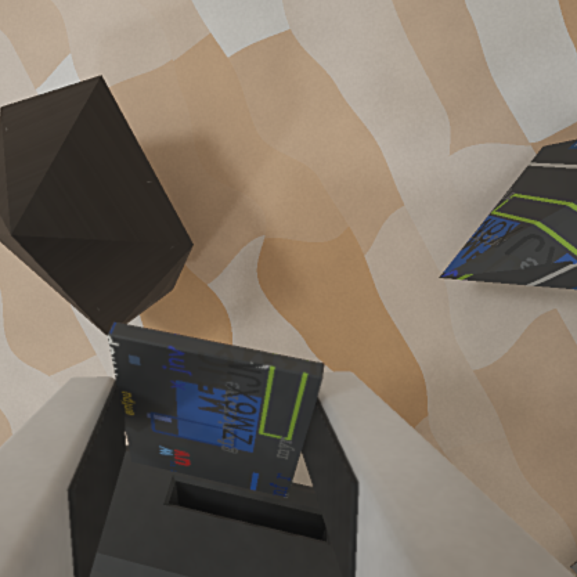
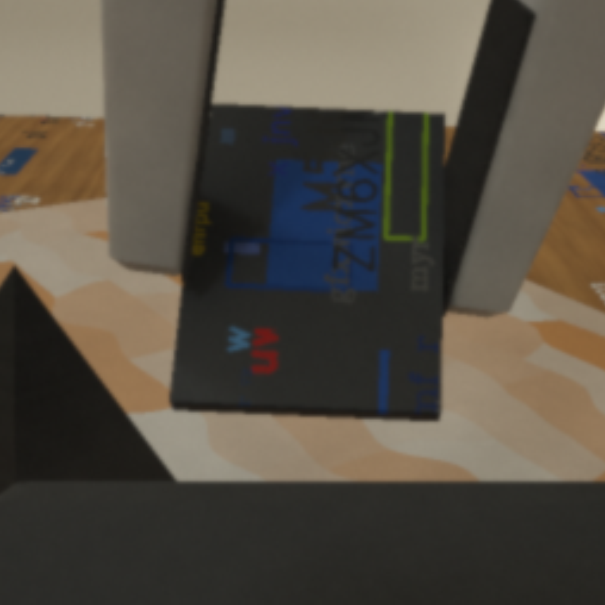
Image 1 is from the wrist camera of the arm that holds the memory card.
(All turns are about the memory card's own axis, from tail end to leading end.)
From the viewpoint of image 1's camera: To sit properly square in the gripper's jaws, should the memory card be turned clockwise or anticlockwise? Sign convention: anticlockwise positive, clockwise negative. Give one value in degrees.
+14
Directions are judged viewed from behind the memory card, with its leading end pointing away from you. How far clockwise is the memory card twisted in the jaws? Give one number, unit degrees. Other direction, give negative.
+14
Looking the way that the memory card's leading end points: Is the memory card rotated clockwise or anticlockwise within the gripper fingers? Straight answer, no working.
Clockwise
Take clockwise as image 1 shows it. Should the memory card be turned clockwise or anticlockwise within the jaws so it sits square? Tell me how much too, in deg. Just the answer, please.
Anticlockwise, 14°
